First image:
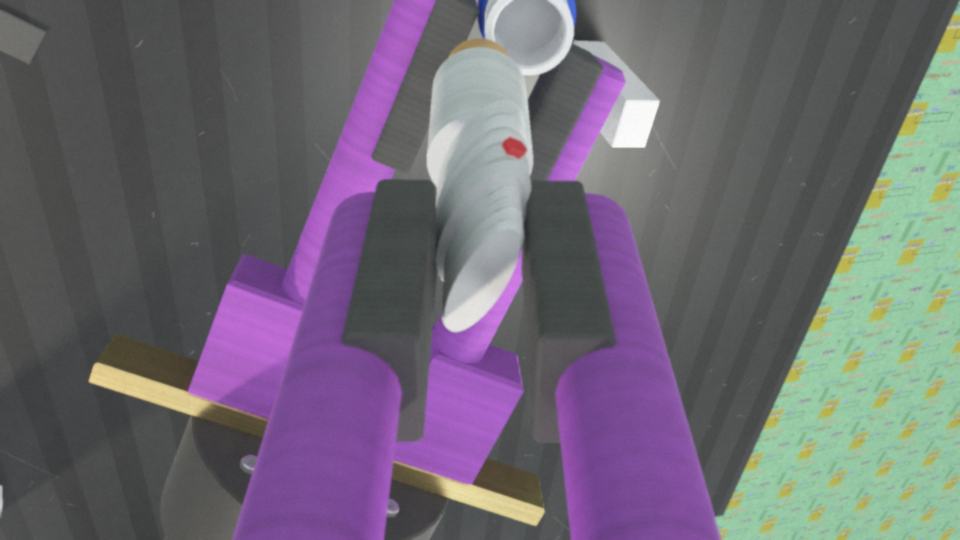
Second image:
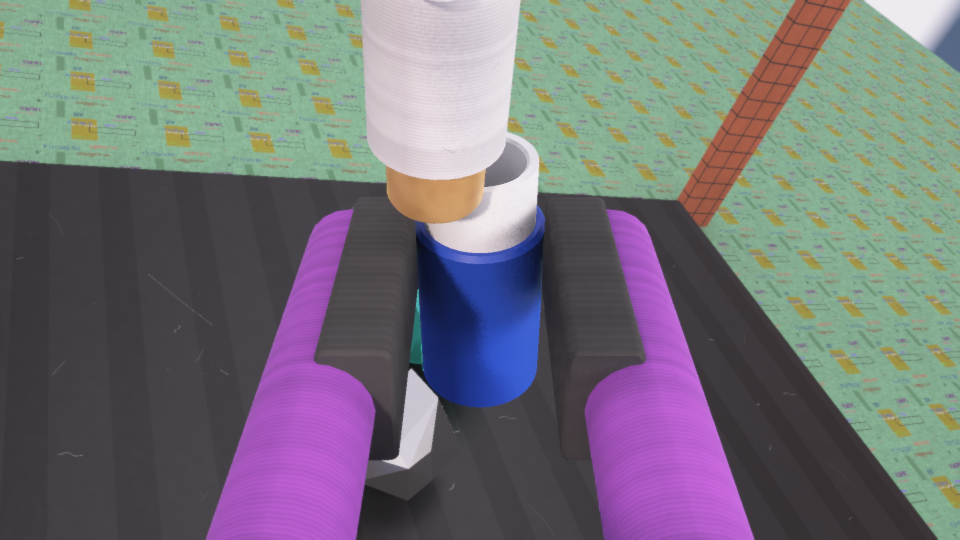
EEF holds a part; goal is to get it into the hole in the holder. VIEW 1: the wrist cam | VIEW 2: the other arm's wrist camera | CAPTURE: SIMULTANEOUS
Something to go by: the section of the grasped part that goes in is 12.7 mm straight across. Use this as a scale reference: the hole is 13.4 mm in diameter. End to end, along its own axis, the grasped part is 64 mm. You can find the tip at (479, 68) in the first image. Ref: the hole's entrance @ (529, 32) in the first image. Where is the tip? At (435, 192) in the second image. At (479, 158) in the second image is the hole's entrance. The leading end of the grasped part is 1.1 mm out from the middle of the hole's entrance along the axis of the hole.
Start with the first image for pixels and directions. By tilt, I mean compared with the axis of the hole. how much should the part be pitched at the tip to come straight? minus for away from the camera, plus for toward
-7.4°

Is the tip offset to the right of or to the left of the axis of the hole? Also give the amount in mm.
10.0 mm left

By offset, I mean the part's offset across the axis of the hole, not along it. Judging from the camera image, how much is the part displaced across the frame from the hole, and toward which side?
10.0 mm toward the left
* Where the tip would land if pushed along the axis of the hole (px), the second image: (435, 199)
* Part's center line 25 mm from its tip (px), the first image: (479, 134)

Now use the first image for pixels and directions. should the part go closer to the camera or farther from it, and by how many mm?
closer to the camera, 5.8 mm

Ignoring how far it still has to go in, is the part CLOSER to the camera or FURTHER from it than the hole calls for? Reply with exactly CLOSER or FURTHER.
FURTHER
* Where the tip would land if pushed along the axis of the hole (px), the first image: (479, 66)
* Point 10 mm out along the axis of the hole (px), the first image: (531, 48)
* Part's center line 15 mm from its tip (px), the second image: (437, 96)
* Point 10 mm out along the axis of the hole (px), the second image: (479, 95)
